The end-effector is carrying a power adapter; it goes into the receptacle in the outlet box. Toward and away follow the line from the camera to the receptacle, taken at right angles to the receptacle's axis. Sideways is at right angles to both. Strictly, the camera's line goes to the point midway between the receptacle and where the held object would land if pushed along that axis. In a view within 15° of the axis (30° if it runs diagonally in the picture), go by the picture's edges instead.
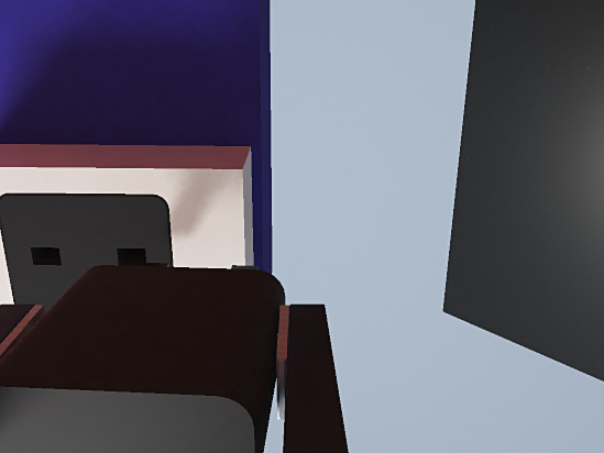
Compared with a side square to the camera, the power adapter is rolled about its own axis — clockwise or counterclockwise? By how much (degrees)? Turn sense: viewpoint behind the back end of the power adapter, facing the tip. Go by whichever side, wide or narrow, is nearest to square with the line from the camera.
28 deg counterclockwise
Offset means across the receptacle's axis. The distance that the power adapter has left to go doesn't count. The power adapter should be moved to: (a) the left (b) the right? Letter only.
a
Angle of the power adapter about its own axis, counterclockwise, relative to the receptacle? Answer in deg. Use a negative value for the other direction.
1
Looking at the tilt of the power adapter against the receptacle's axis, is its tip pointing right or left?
Right
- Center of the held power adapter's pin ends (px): (201, 270)
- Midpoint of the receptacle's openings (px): (89, 256)
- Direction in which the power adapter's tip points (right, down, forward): [0.06, -0.31, 0.95]
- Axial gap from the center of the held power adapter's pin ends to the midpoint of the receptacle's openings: 6.4 mm
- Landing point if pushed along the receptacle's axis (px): (205, 259)
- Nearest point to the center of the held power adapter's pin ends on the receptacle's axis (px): (79, 268)
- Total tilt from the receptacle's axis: 4 deg
